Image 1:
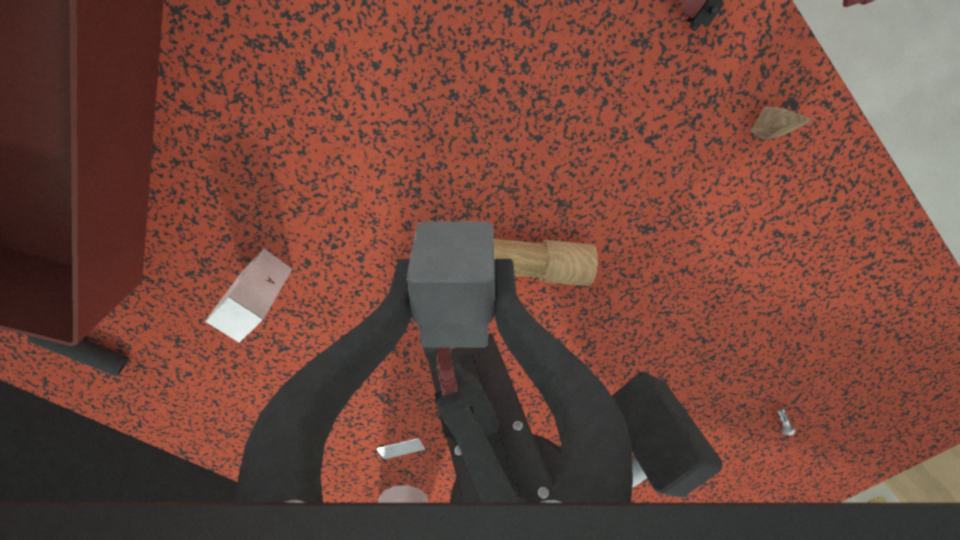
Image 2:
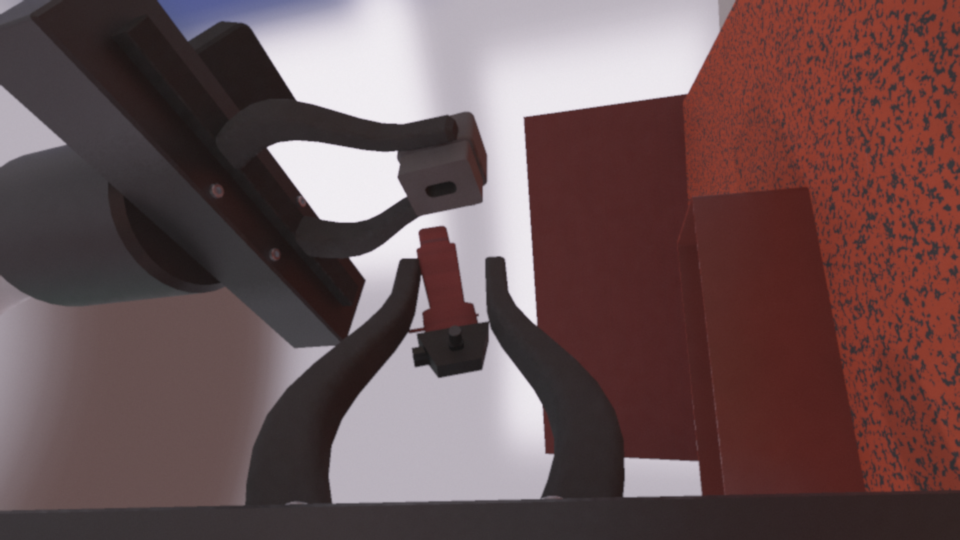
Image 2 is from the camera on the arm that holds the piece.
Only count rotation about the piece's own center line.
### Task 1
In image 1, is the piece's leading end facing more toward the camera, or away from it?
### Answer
Toward
